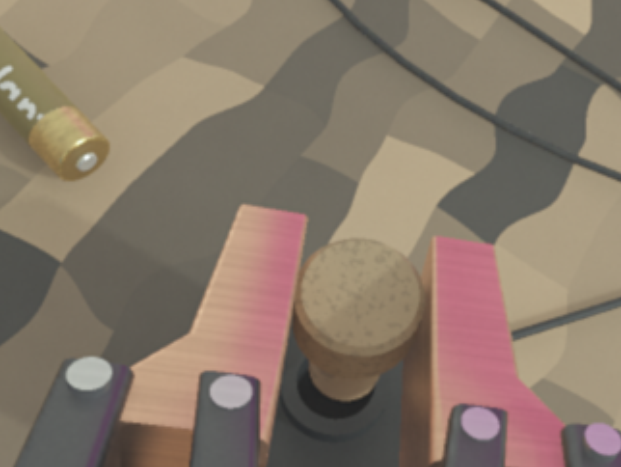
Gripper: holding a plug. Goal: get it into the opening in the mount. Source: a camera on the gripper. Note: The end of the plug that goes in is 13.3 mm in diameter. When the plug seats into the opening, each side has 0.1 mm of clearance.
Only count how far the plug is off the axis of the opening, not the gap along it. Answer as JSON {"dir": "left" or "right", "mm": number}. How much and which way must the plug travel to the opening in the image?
{"dir": "left", "mm": 0.8}
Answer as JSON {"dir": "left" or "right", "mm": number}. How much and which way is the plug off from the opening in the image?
{"dir": "right", "mm": 0.8}
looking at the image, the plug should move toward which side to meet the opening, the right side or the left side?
the left side
